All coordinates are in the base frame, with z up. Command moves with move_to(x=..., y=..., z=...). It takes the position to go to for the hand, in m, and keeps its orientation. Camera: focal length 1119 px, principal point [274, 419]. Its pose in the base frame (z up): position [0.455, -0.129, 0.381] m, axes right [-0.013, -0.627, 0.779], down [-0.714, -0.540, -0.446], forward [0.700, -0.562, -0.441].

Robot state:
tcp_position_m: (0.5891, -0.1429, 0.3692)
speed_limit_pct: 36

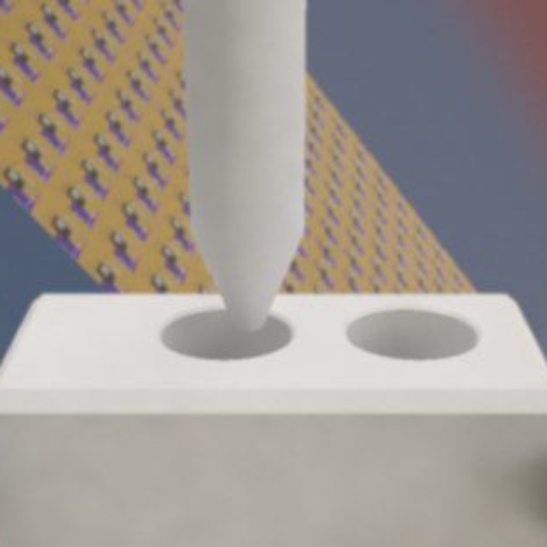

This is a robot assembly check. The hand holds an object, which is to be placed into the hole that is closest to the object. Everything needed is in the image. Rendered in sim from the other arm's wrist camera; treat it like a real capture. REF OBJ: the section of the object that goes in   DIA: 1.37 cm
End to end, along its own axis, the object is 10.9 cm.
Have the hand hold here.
move_to(x=0.5891, y=-0.1429, z=0.3692)
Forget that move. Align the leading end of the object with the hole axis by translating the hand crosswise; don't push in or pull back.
move_to(x=0.5882, y=-0.1409, z=0.3672)
